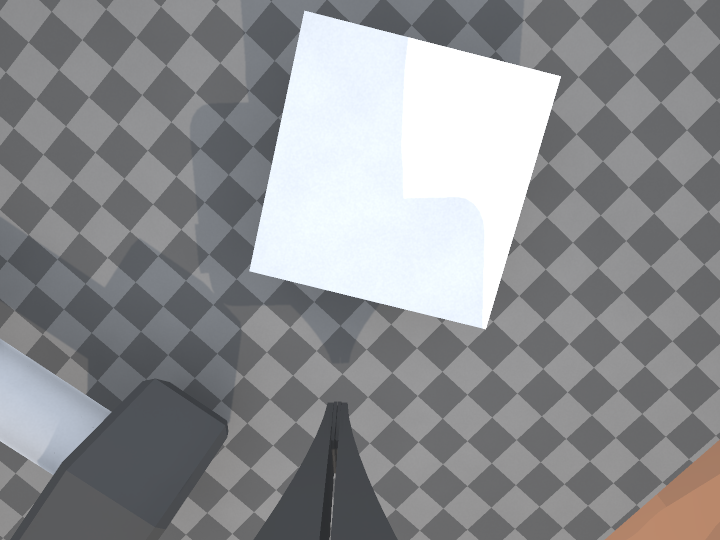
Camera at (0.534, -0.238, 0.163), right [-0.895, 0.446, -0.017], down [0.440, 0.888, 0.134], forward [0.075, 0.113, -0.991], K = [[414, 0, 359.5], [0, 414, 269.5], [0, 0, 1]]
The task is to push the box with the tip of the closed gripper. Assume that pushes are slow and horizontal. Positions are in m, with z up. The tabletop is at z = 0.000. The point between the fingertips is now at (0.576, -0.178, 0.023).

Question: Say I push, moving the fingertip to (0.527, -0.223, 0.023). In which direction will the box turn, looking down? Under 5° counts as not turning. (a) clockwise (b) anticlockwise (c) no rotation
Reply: b

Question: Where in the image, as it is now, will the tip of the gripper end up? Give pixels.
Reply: (405, 244)

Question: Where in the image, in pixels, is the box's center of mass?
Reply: (395, 182)

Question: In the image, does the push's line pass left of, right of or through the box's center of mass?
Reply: Right of it

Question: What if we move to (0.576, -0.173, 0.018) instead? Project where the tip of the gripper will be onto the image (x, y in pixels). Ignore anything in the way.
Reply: (345, 422)
